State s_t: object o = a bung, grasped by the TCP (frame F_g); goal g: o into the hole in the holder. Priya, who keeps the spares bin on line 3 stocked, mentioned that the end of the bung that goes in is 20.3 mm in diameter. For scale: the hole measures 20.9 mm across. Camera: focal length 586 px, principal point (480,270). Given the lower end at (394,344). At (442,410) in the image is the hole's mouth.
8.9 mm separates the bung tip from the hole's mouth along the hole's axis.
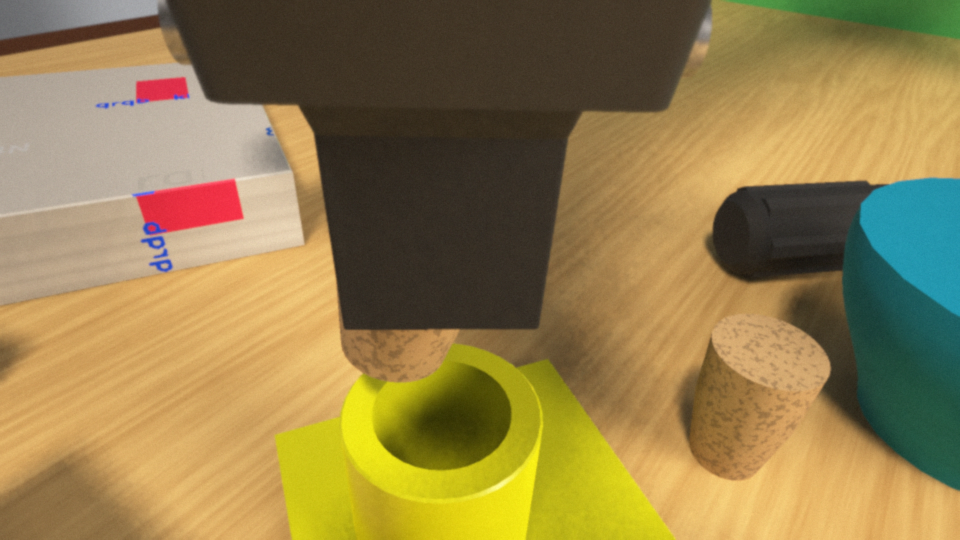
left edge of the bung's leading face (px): (341,338)
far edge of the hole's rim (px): (438,361)
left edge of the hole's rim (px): (371,414)
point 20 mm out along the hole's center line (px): (442,307)
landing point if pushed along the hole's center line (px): (396,386)
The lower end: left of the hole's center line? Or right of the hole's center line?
left
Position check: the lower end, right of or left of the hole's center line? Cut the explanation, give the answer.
left
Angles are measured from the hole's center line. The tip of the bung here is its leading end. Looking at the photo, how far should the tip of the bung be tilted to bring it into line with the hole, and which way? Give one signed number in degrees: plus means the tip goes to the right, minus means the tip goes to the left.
11°
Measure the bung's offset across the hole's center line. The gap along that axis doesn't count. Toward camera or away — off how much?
5 mm away from the camera.
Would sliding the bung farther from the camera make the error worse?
Yes
